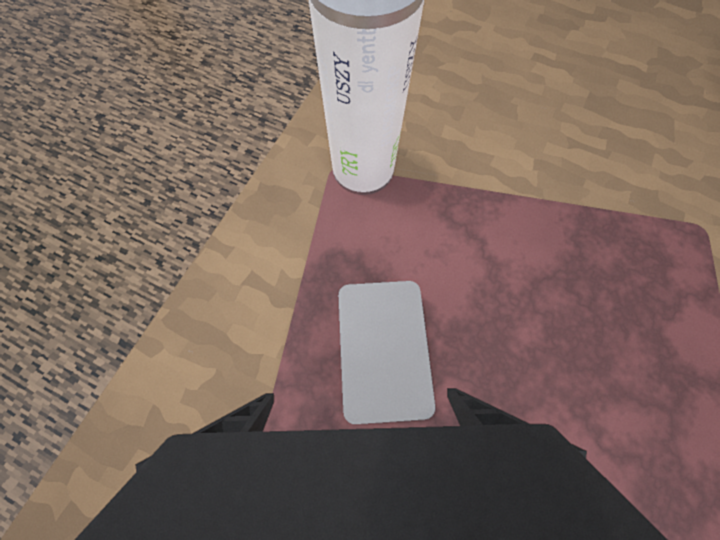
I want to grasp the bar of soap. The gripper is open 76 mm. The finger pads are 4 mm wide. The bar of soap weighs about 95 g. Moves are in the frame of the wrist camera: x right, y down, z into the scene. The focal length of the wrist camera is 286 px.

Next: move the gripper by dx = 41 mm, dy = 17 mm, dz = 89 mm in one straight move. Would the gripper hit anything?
Yes
